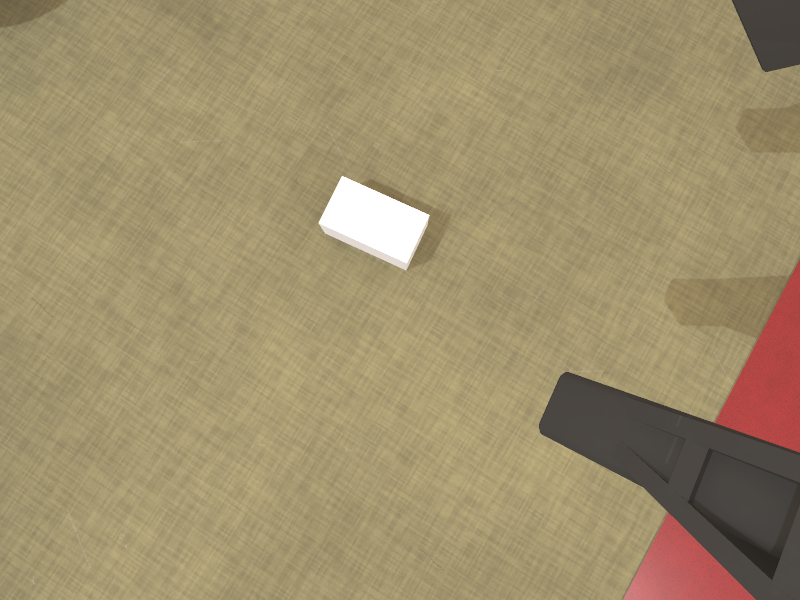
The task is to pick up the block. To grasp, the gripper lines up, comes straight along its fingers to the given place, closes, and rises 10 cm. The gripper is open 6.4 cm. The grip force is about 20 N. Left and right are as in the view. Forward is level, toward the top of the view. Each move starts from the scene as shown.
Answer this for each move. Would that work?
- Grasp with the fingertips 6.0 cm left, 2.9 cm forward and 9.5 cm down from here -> Yes.
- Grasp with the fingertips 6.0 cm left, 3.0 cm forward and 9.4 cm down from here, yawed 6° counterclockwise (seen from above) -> Yes.
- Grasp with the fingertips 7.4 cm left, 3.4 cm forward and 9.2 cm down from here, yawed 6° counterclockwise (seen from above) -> Yes.
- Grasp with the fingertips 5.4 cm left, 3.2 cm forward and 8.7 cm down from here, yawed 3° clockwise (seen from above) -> No.
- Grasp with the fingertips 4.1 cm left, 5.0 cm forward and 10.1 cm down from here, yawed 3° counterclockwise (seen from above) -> No.
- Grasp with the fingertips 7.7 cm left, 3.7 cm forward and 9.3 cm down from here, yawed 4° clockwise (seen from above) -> Yes.
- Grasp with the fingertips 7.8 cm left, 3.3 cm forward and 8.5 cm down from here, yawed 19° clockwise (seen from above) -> No.
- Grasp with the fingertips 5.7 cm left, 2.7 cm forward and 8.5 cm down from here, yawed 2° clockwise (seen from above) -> No.
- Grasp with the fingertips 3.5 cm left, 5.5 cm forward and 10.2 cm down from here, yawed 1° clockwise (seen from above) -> No.
